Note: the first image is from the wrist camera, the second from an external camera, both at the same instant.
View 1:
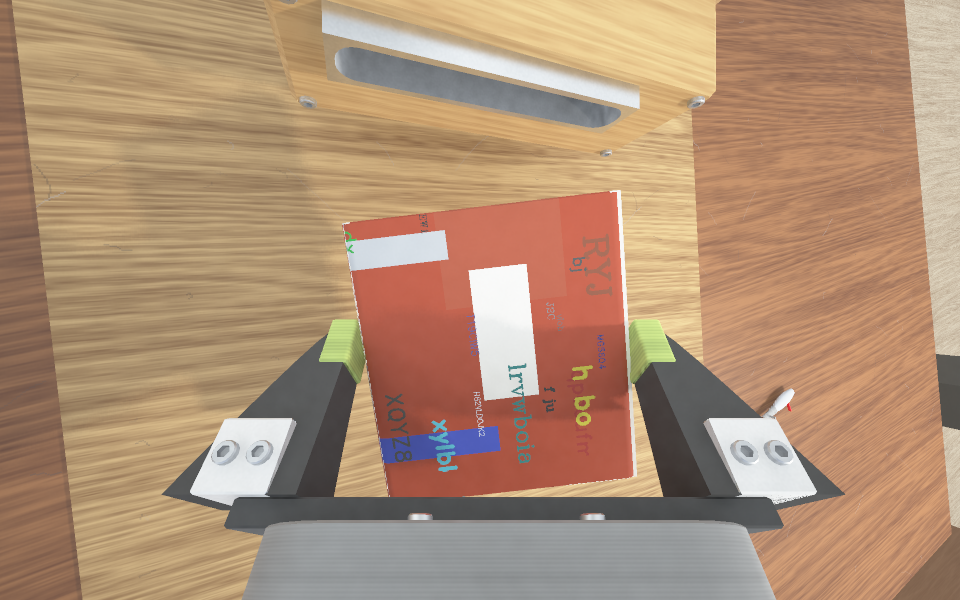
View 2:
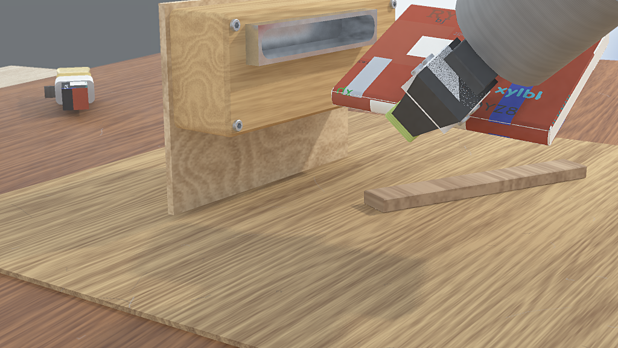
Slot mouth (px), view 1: (496, 95)
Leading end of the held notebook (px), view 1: (479, 208)
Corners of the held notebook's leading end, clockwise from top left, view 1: (341, 223), (618, 189), (608, 194), (350, 225)
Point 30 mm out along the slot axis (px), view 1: (498, 192)
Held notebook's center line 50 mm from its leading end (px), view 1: (496, 358)
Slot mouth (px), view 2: (322, 35)
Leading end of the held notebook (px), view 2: (374, 51)
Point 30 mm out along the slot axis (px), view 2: (373, 39)
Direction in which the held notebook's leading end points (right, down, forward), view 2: [-0.87, -0.20, 0.46]
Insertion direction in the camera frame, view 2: [-0.79, -0.16, 0.59]
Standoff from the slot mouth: 3.41 cm
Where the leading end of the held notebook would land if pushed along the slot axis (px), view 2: (316, 45)
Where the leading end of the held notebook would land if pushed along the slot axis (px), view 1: (477, 100)

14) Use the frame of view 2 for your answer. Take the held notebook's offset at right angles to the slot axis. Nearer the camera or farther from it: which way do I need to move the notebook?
Farther from it.

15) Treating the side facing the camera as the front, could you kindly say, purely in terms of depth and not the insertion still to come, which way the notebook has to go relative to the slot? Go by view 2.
Toward the back

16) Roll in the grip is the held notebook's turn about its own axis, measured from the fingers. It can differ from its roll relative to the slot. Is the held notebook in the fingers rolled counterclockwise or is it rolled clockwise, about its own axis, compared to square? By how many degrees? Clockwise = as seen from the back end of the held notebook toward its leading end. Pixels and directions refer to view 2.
0°

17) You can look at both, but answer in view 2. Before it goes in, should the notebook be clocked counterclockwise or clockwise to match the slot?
clockwise

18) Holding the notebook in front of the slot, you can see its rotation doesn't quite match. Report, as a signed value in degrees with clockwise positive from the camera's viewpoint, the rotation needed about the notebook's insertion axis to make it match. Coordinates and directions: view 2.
+21 degrees

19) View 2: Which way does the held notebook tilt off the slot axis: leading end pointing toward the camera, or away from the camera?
Toward

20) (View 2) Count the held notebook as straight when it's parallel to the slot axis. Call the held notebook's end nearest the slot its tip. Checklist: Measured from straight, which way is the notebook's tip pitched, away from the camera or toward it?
The tip is pitched 8° toward the camera.

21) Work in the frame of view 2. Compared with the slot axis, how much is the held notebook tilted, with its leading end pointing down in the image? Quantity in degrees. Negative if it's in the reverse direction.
-3

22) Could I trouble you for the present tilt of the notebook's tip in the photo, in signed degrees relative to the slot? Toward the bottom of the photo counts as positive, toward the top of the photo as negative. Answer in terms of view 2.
-3°

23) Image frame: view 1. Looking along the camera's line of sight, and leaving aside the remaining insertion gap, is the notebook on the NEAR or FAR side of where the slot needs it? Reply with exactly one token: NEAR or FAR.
FAR

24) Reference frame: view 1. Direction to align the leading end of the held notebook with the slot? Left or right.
Right

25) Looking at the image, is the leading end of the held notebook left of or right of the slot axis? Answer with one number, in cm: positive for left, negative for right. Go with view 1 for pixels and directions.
0.61
